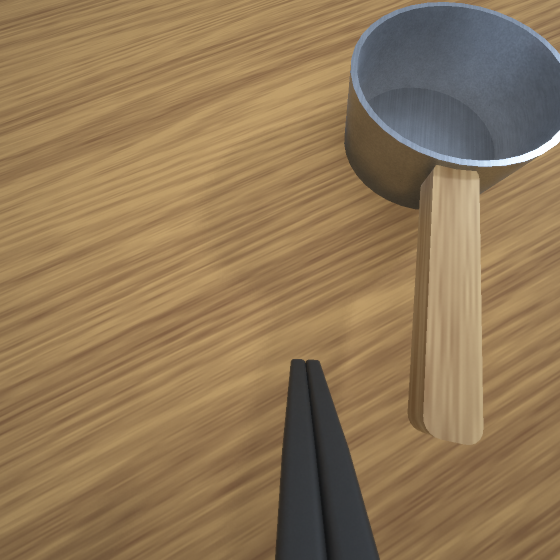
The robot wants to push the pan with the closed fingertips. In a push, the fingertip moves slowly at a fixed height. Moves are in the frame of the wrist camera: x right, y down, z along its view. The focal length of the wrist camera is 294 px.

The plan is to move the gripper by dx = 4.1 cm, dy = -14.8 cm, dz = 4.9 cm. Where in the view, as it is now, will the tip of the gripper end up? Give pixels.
(369, 77)

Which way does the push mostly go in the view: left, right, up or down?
up

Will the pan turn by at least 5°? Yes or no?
Yes

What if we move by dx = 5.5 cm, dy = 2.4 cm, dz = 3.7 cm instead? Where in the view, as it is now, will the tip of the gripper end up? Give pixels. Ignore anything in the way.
(403, 389)

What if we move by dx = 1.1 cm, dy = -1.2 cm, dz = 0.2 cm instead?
(331, 334)

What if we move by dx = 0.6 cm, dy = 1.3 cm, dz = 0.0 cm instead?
(320, 396)

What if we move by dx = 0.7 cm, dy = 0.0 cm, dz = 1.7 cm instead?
(317, 354)
